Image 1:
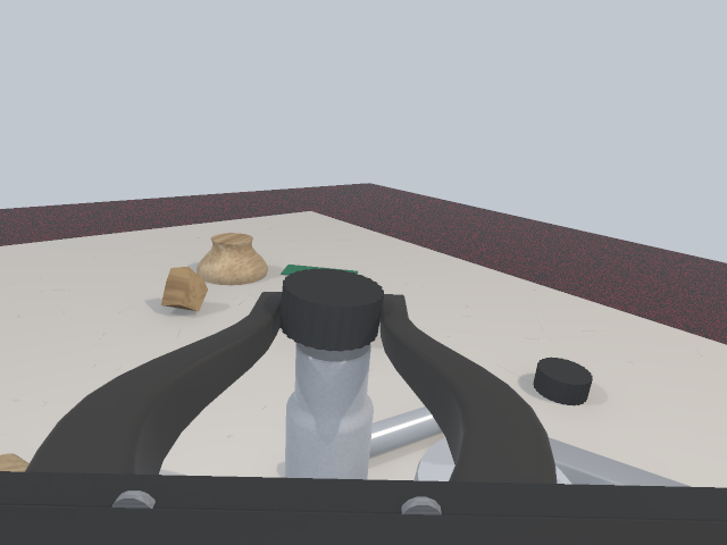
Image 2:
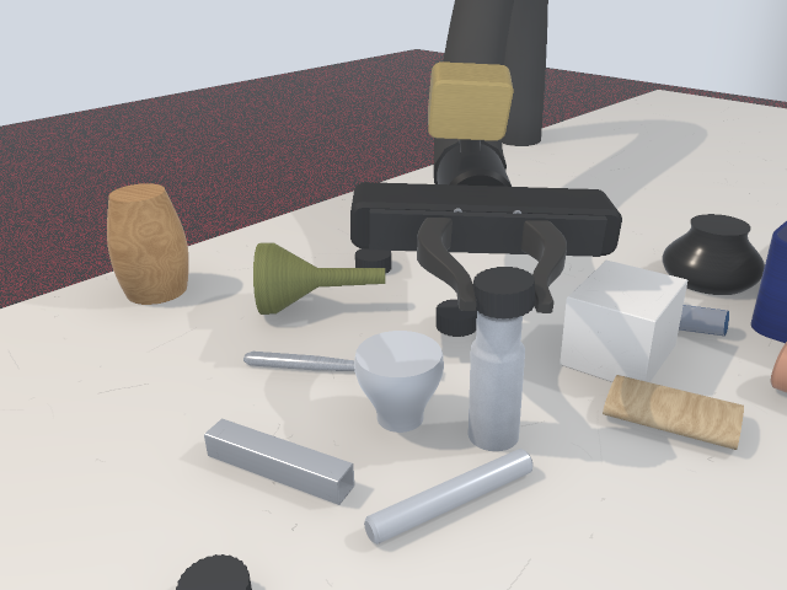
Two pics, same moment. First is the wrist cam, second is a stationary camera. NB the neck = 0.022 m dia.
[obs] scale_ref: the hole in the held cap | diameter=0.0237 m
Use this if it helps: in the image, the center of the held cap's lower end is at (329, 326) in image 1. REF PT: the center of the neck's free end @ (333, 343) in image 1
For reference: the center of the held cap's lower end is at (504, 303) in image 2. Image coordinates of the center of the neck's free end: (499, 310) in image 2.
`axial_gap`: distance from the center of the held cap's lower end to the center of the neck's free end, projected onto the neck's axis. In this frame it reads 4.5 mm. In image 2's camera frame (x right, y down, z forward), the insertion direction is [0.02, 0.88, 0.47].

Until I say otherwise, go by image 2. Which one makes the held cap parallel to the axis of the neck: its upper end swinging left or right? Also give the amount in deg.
Right, 3°

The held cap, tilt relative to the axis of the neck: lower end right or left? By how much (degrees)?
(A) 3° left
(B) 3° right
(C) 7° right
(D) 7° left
B

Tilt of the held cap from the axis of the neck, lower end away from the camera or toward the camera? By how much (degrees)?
Away, 1°

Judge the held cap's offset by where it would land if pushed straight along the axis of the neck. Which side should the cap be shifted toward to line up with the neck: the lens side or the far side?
the far side

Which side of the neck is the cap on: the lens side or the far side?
the lens side

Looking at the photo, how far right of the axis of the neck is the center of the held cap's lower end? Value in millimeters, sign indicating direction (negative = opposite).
1.9

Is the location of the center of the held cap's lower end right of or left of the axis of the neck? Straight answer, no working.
Right
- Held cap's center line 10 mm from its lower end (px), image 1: (333, 295)
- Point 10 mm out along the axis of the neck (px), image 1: (335, 312)
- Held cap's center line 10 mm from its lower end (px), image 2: (504, 285)
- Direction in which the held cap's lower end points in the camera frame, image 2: [0.08, 0.88, 0.47]
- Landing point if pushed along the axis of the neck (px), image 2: (503, 312)
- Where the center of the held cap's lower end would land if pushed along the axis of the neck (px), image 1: (328, 340)
